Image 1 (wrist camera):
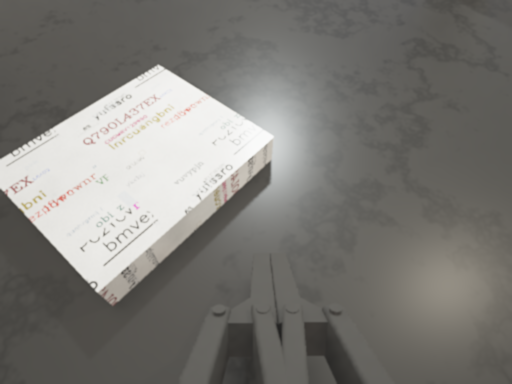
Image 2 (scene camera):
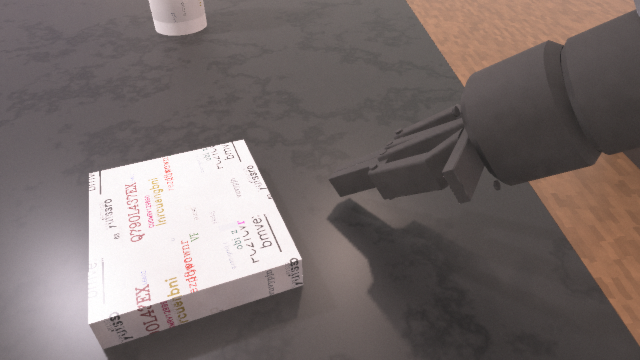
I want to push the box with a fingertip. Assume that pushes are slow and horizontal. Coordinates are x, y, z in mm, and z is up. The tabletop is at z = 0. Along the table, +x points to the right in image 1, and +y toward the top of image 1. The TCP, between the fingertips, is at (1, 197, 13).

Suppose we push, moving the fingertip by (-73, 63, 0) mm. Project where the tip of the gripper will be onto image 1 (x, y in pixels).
(139, 162)

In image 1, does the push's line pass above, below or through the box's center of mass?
Through it

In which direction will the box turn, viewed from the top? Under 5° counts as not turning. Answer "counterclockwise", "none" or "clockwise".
none

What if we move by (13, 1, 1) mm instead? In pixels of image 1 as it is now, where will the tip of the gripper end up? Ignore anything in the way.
(297, 263)

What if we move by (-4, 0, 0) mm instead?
(260, 266)
